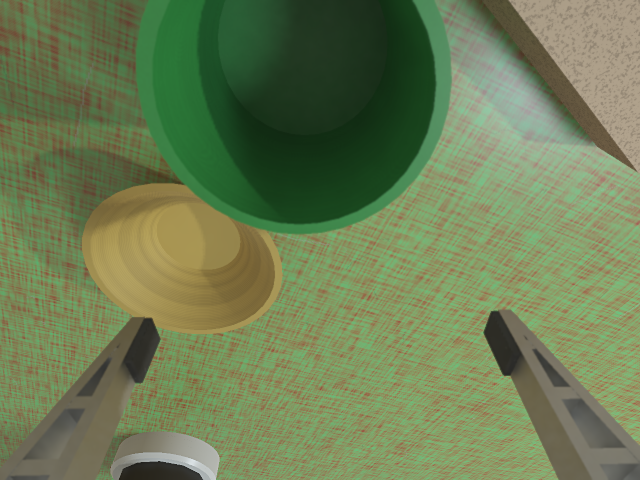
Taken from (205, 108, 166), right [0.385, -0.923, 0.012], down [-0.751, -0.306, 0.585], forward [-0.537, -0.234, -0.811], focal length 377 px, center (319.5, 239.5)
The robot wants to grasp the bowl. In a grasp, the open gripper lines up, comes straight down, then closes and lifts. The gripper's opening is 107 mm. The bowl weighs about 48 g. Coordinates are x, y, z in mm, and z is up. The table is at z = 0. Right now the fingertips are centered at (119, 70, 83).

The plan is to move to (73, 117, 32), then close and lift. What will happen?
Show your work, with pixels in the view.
Open fingertips: (77, 279) and (304, 275)
Their height above the table: 32 mm
Way in: clear.
Between the pads: nothing. They close 2 mm short of it.
Answer: The fingers miss it, and close on air.
